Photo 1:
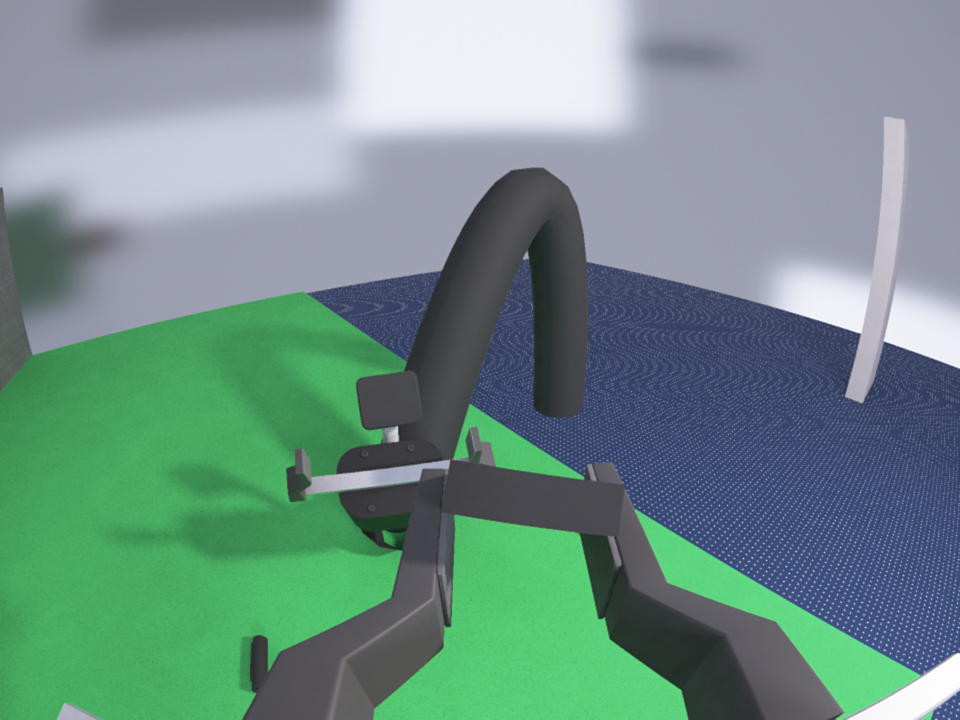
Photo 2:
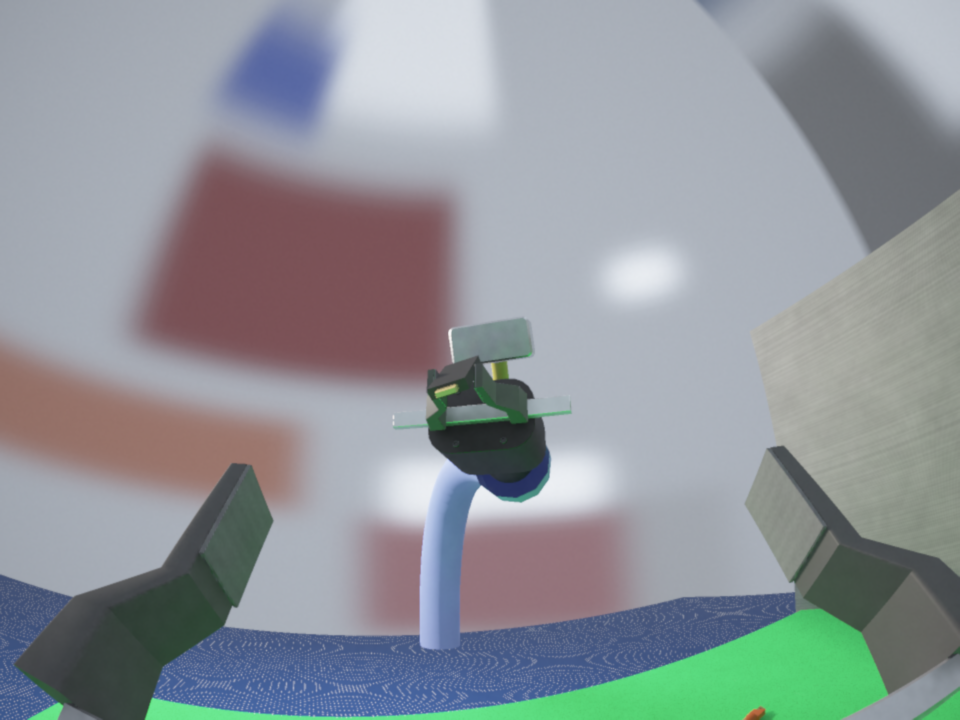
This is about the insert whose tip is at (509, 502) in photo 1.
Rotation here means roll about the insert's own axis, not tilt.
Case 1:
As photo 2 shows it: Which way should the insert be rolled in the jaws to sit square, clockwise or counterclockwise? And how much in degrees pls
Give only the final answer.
clockwise, 11°

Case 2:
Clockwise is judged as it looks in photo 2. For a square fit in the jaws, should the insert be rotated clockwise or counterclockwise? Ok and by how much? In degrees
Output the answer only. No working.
clockwise, 11°

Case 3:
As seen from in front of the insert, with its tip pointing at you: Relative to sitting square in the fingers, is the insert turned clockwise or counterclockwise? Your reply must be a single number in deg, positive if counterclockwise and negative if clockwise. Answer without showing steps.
11

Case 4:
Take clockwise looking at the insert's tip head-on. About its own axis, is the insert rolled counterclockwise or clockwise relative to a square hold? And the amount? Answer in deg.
counterclockwise, 11°
